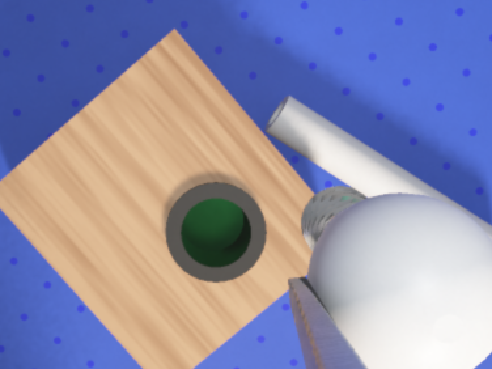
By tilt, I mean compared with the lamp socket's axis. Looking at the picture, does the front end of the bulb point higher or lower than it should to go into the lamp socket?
higher
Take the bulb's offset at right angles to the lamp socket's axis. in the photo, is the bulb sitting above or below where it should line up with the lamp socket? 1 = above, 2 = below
1
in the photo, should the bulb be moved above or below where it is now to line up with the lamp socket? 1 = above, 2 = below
2
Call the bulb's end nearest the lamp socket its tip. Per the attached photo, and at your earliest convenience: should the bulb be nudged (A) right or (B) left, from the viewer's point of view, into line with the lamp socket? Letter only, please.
B
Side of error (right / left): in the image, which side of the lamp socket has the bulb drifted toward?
Right
